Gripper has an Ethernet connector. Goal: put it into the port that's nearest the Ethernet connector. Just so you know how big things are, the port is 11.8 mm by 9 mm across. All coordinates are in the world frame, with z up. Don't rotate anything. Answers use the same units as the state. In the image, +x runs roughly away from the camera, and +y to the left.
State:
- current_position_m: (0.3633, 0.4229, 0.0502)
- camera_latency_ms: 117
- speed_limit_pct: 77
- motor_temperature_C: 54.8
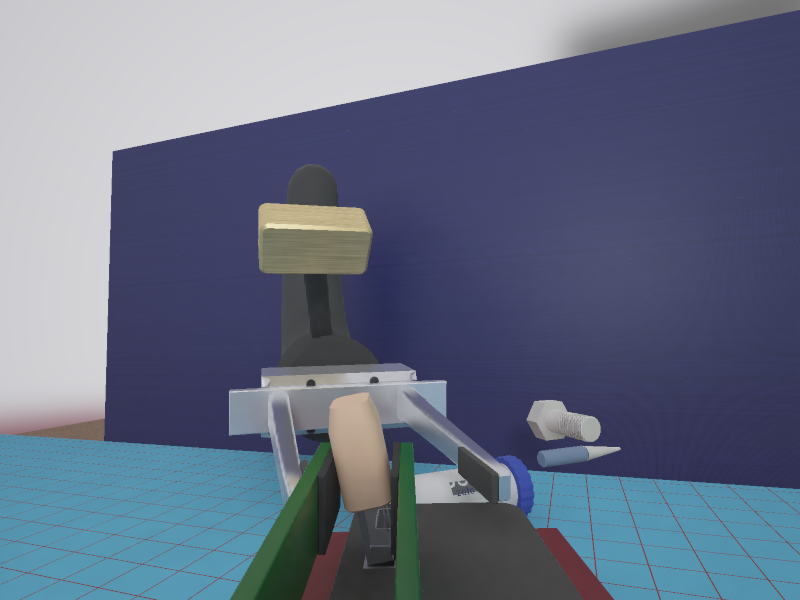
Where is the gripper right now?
(0.3633, 0.4229, 0.0502)

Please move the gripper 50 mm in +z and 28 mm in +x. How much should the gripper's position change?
(0.0280, 0.0000, 0.0500)

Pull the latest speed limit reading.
77%
